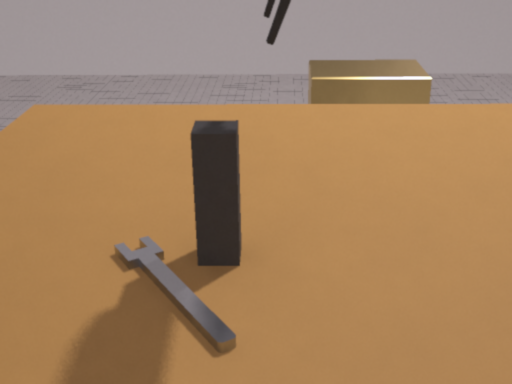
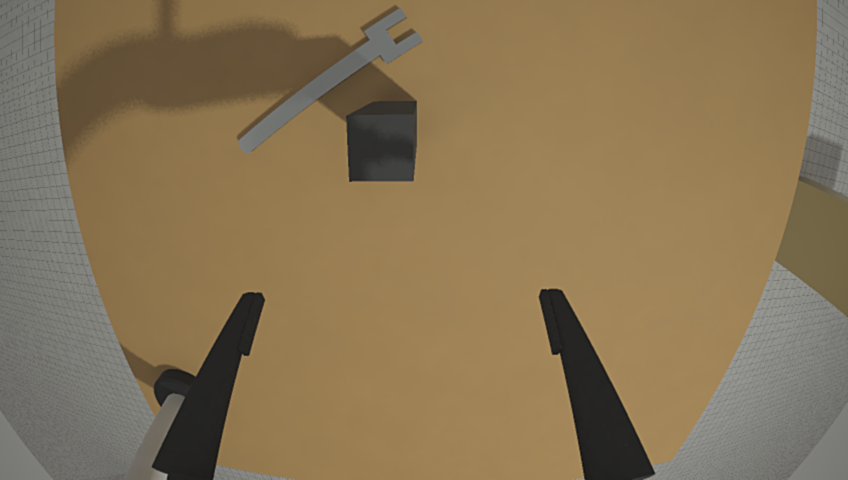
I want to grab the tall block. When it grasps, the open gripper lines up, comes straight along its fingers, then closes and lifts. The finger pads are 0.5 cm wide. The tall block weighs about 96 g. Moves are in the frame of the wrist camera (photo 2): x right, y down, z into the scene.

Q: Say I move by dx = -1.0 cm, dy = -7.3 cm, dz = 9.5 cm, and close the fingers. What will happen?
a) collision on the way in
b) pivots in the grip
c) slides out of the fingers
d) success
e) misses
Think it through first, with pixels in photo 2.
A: Open fingertips: (311, 154) and (475, 149)
Their height above the table: 5.6 cm
Way in: clear.
The fingers overlap it by 2.4 cm from their tips.
Width at the pads: 3.1 cm
Once gripped, the pads press on it head-on.
Weight: about 96 g
Center of mass: (389, 132)
The pads can hold that.
Answer: d

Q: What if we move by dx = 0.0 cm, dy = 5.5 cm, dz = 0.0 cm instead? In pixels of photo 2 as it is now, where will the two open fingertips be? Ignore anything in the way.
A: (275, 431) and (530, 432)

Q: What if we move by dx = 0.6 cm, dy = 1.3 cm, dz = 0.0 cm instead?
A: (280, 331) and (553, 327)
